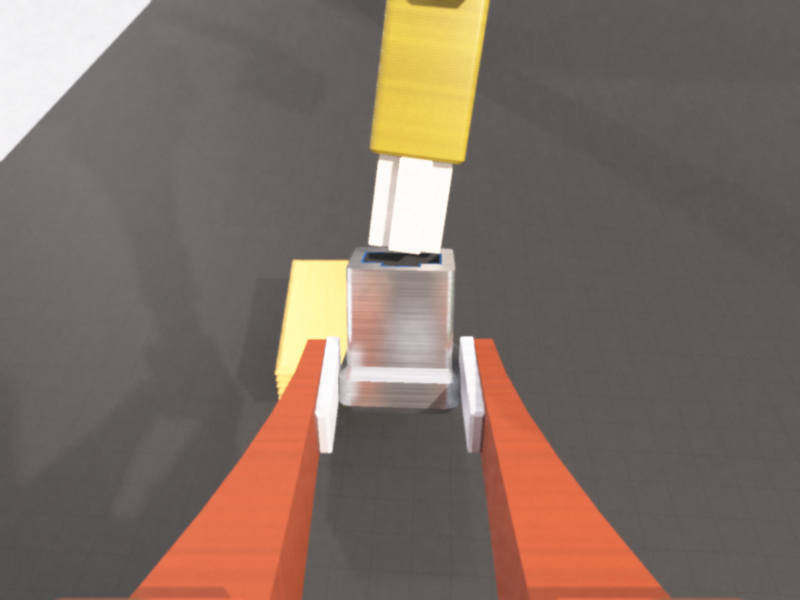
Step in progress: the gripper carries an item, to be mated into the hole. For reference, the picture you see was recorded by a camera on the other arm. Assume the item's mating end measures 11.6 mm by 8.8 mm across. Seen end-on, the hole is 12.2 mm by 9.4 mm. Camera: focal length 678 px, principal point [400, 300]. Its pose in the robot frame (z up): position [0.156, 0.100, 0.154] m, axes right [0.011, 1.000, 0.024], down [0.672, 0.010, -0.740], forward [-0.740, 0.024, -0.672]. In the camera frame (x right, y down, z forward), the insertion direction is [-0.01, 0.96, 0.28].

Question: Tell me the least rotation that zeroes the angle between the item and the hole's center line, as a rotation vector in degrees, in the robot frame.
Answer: [6, -1, 3]
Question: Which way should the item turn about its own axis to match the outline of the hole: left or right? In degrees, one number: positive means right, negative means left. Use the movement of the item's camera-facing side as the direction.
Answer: -3
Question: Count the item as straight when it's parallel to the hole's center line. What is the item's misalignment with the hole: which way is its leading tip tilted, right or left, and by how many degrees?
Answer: Left, 7 degrees
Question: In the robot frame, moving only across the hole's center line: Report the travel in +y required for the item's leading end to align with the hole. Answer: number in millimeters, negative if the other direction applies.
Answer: -0.3
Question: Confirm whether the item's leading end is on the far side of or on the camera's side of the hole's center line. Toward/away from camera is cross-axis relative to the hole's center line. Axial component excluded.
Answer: far side
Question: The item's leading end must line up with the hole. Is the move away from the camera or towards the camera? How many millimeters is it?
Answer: towards, 3.5 mm
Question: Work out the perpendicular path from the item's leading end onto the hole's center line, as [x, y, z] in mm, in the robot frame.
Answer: [3.1, -0.3, 1.5]
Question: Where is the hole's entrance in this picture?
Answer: [402, 258]
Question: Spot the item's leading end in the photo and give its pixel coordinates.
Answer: [403, 245]
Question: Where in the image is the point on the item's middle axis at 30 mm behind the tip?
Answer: [429, 57]
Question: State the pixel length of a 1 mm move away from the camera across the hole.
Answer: 1.4
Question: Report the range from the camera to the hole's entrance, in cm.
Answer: 11.1 cm
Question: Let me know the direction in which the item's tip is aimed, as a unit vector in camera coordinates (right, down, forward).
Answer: [-0.13, 0.95, 0.29]
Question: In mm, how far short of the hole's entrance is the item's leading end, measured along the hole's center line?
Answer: 1.4 mm
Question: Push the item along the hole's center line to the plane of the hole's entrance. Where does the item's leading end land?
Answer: [403, 253]
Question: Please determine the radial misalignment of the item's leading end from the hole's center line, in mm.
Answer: 3.5 mm
